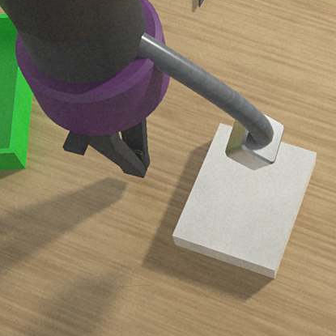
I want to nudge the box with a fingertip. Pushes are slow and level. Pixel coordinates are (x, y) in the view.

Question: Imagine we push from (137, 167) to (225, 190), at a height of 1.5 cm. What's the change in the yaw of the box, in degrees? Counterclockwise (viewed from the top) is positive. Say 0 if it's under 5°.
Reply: 0
